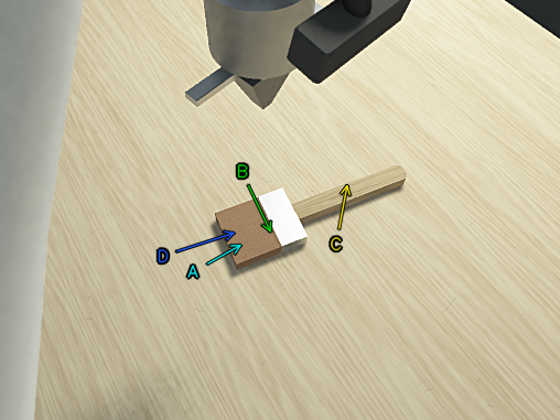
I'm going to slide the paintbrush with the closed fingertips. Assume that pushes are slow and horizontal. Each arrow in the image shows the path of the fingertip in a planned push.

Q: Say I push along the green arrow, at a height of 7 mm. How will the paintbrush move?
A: It slides, and turns counterclockwise by about 20° (seen from above).
